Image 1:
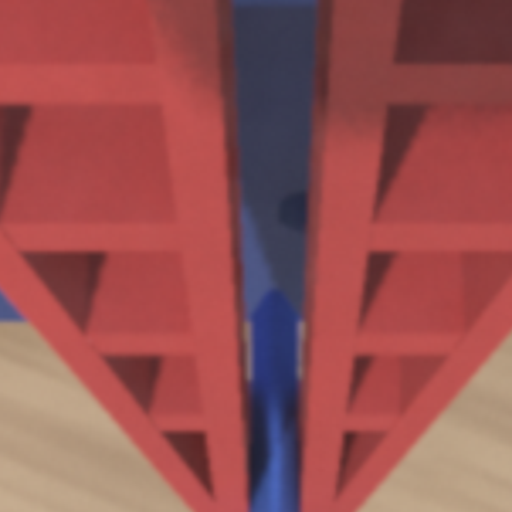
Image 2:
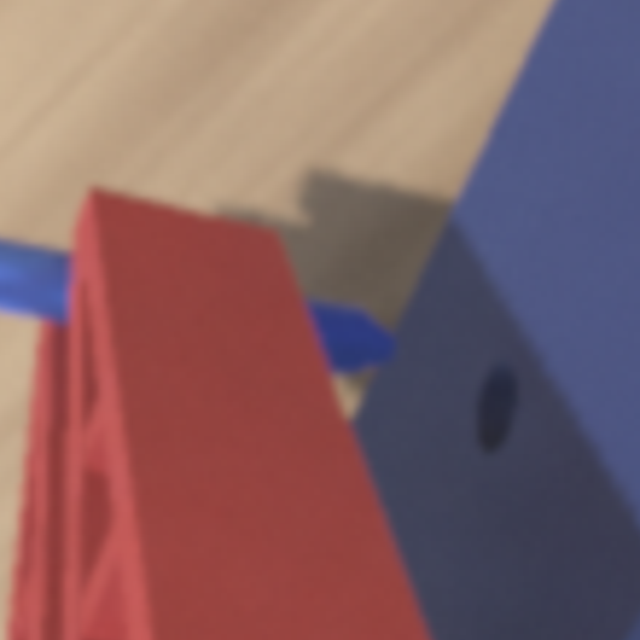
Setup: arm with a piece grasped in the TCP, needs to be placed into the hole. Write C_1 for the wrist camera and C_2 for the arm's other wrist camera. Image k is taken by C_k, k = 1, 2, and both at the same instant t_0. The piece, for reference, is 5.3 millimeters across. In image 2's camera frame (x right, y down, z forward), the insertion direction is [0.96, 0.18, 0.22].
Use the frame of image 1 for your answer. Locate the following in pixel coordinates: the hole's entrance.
[308, 212]

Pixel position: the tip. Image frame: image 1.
[274, 293]

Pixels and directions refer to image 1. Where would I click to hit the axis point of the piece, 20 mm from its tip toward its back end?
[274, 468]

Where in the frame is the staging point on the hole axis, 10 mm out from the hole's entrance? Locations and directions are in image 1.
[309, 293]

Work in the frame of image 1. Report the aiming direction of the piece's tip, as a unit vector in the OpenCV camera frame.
[0.00, -0.95, 0.33]

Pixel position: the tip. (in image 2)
[390, 348]

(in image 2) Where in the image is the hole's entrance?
[496, 407]

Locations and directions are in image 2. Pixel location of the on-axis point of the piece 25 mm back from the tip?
[67, 287]

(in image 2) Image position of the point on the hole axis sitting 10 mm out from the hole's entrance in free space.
[374, 384]

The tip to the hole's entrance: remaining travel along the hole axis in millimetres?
10 mm

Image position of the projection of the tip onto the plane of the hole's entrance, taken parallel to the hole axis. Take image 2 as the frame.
[516, 373]

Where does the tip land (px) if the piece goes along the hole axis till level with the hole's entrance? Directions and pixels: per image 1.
[274, 211]

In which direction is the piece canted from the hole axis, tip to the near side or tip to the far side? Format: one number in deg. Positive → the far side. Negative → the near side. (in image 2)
0

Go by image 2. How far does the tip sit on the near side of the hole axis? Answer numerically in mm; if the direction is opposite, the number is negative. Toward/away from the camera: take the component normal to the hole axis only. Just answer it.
2

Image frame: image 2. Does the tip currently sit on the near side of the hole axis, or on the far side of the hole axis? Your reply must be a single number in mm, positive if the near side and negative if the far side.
2
